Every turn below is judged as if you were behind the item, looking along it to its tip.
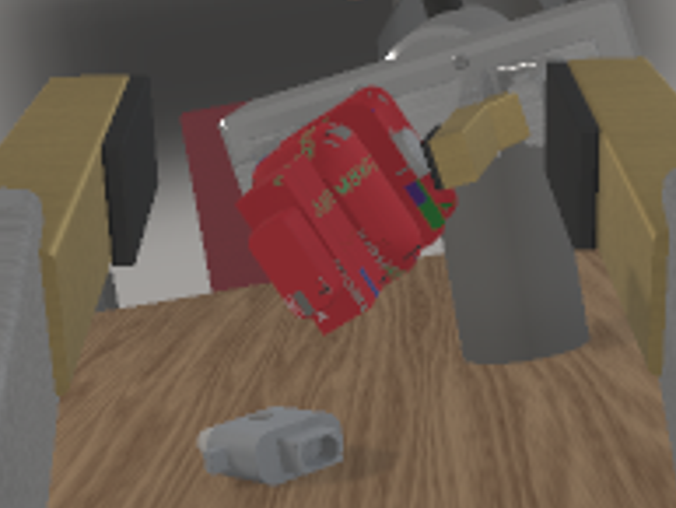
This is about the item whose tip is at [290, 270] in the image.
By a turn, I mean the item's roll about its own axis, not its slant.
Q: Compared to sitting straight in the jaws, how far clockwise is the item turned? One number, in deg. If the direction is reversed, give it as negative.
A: 15.7
